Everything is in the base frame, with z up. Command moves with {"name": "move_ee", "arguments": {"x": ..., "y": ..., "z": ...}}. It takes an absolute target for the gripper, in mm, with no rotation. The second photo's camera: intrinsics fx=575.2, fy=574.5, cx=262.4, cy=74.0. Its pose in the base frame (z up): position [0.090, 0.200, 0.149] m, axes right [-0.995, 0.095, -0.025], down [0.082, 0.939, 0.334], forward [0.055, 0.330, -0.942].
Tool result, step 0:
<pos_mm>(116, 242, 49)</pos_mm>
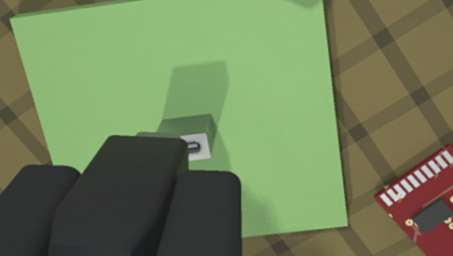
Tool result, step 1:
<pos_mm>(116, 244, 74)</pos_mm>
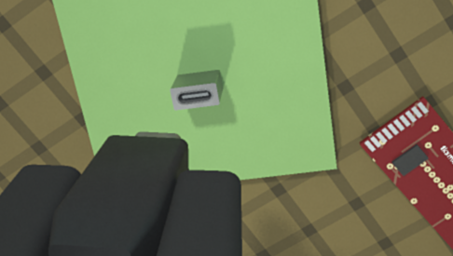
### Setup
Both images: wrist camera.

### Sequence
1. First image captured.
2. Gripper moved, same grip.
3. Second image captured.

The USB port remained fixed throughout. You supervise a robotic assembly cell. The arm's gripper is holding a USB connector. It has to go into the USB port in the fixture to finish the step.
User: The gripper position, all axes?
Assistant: (116, 244, 74)

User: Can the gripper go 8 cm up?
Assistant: {"name": "move_ee", "arguments": {"x": 116, "y": 244, "z": 154}}

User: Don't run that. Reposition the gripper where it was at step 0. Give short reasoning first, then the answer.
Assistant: Now at (116, 244, 74)
Move by (0, -2, -25)
x: 116 + 0 = 116
y: 244 - 2 = 242
z: 74 - 25 = 49
Final answer: {"name": "move_ee", "arguments": {"x": 116, "y": 242, "z": 49}}
